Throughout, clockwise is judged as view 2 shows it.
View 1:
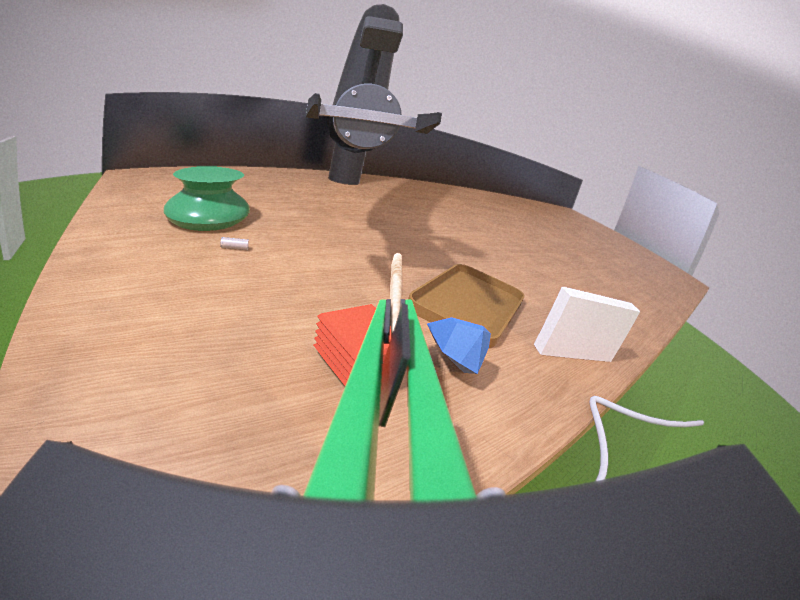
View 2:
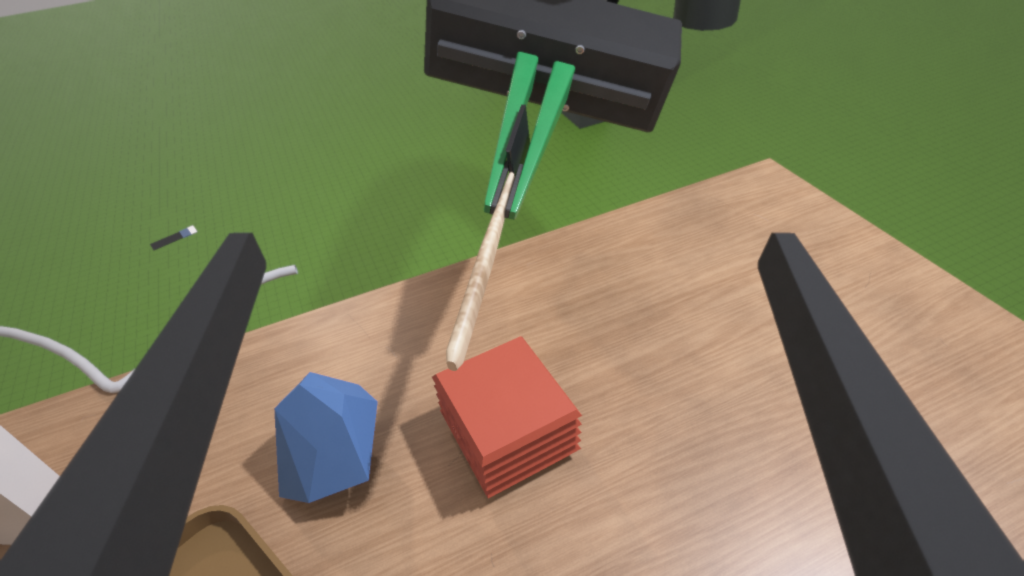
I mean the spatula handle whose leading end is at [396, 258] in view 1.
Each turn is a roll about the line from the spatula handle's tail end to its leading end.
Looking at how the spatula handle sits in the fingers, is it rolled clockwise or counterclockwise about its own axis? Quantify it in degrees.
16 degrees counterclockwise

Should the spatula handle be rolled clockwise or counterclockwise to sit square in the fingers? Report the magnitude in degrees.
16 degrees clockwise
